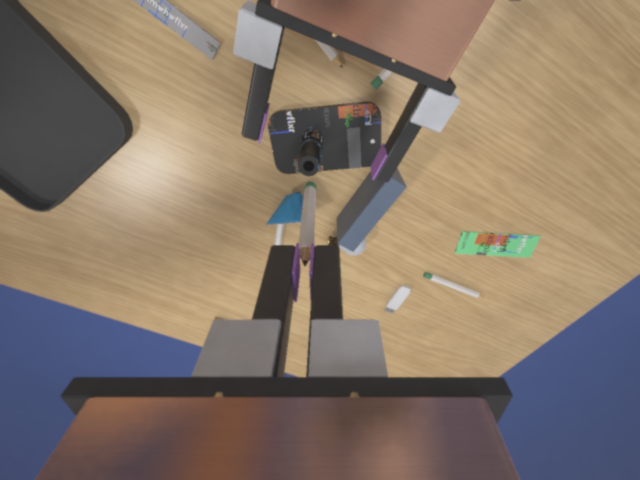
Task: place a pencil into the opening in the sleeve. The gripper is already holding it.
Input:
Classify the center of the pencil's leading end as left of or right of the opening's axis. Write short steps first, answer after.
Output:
Leading end at [310, 186], opening at [308, 166]
Gap along the axis ≈ 38.5 mm
Pushed straight in, it lands at [312, 166]
Its miss has a component of 4.0 px right
Scale that way ≈ 1.27 px/mm
Offset = 4.0 / 1.27 = 3.1 mm
=> right
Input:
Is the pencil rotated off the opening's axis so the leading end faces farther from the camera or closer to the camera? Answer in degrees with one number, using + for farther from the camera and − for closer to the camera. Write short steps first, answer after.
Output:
If it were straight, the pencil would be seen about 24° from end-on
It's seen about 21° from end-on
Its rear end leans 24 - 21 = 3° closer to the camera, so its leading end points farther from the camera
=> 3
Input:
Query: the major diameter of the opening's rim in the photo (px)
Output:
12
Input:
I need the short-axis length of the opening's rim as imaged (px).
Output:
11
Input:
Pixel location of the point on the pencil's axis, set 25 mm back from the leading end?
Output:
[309, 200]
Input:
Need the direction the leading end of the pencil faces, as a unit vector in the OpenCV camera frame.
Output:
[-0.02, -0.51, 0.86]
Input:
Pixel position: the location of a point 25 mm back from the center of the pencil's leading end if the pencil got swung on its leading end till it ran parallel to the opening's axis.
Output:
[308, 202]
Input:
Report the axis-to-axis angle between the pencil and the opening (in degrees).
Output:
3
